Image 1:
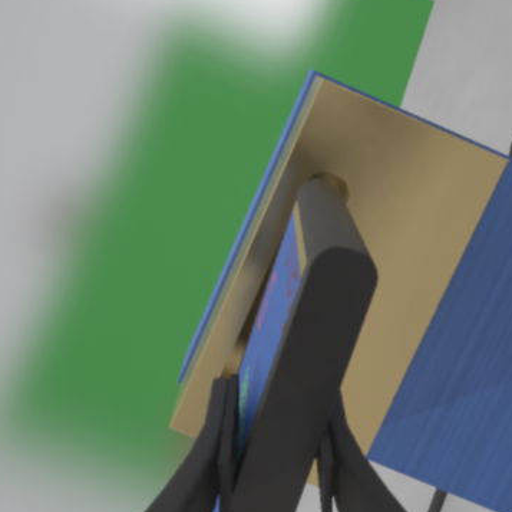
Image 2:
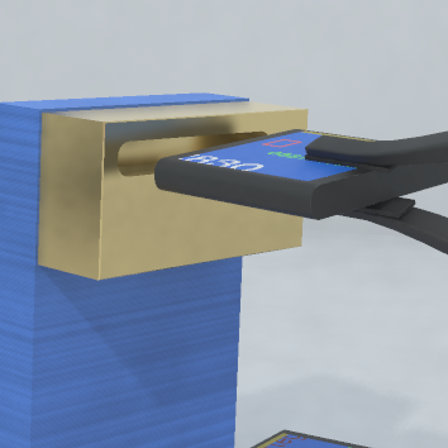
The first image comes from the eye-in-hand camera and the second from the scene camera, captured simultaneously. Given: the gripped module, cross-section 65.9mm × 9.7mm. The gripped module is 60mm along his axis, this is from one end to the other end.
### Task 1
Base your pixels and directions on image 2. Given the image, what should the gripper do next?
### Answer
Twist the gripped module 5° clockwise, as seen from its back end. Then slide it straight in.
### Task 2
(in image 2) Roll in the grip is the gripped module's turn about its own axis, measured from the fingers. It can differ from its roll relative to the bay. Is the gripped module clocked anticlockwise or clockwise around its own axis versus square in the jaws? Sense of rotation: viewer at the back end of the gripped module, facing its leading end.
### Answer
clockwise
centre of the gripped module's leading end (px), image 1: x=276, y=323
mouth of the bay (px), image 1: x=276, y=303
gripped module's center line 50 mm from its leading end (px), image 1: x=277, y=431
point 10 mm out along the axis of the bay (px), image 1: x=276, y=317
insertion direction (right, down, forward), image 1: [0.00, -0.16, 0.99]
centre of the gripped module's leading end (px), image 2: x=232, y=158
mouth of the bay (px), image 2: x=197, y=152
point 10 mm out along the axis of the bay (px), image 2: x=220, y=156
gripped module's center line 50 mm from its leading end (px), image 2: x=360, y=179
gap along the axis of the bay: 14.8 mm
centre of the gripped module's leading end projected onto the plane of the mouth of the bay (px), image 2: x=198, y=152
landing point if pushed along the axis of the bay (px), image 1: x=276, y=302
